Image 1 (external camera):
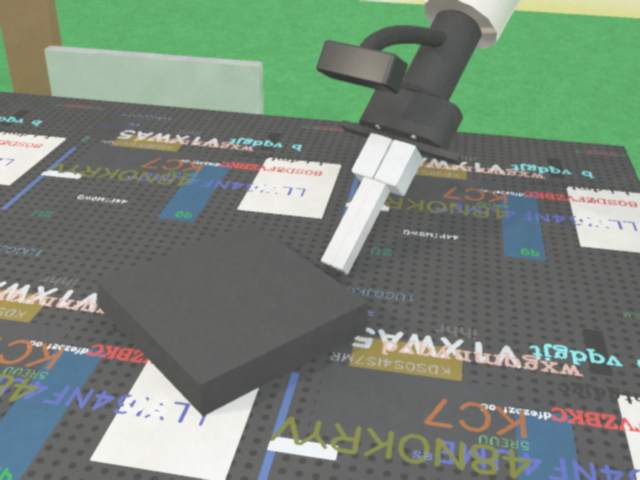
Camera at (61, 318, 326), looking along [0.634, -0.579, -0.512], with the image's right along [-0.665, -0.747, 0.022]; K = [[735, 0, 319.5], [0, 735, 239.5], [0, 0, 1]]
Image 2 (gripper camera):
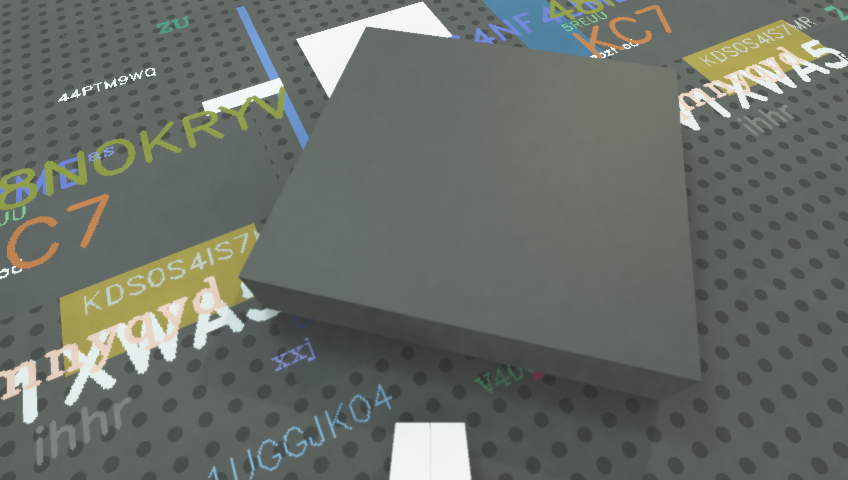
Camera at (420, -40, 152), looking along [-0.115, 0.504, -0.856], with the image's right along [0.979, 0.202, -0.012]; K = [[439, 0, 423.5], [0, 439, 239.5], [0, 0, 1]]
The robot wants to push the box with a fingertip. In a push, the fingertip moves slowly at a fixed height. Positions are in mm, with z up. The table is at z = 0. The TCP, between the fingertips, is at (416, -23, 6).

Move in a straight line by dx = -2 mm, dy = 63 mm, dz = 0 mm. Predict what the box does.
It slides along with almost no turn.
